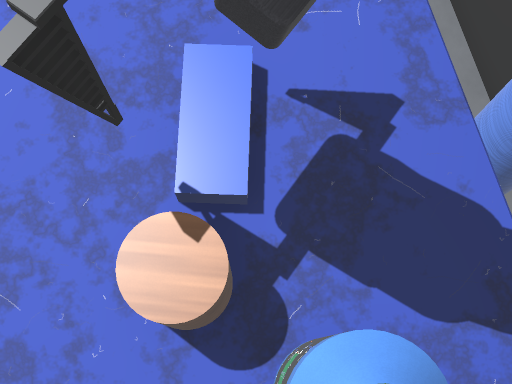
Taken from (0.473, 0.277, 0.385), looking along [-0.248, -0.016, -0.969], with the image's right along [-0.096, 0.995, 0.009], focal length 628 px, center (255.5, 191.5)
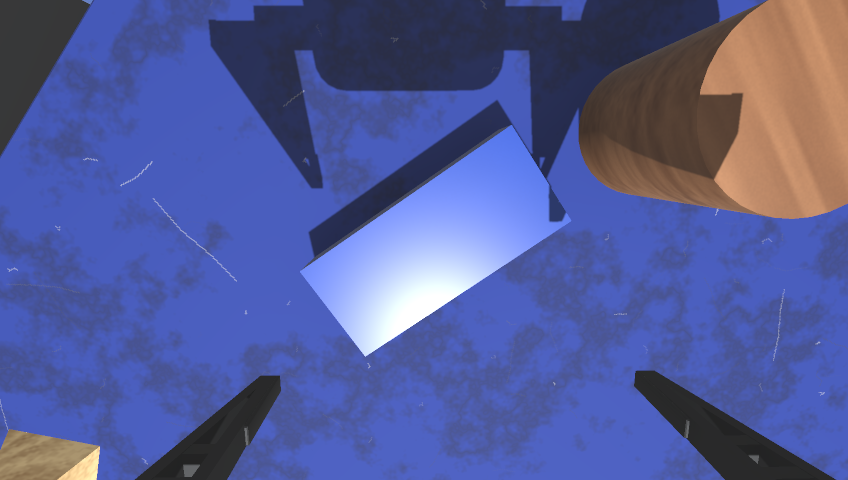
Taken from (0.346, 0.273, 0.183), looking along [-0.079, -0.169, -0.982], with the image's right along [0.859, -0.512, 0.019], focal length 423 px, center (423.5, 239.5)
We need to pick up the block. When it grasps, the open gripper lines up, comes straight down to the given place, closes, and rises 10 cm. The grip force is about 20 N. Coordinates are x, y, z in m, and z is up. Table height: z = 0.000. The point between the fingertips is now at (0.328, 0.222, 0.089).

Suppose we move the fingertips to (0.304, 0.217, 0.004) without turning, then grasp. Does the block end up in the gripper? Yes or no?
No

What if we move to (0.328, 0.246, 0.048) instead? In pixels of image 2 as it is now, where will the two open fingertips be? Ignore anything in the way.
(278, 262) and (541, 260)

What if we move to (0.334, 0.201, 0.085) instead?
(352, 429) and (683, 423)
